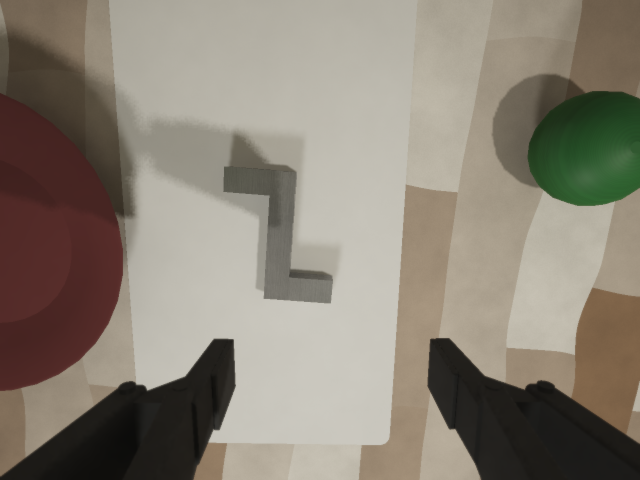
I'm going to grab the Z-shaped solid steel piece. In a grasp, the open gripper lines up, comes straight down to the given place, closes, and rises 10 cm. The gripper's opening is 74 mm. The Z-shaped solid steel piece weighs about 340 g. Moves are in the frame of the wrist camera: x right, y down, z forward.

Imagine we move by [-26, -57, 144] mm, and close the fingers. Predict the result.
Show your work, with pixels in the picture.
Open fingertips: [242, 226] and [340, 226]
Their height above the table: 6 mm
Way in: clear.
The fingers overlap it by 9 mm from their tips.
Width at the pads: 18 mm
Once gripped, the pads press on it head-on.
Weight: about 340 g
Center of mass: [280, 235], 7 mm horizontally from the middle of where it's gripped
The pads can hold that.
Answer: It's held firmly, and lifts cleanly.

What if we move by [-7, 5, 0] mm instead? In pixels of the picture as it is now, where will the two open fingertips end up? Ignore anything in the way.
[216, 376] and [410, 376]

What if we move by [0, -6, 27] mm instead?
[248, 330] and [411, 330]

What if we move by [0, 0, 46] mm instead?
[255, 333] and [402, 333]

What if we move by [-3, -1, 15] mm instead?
[235, 349] and [411, 349]
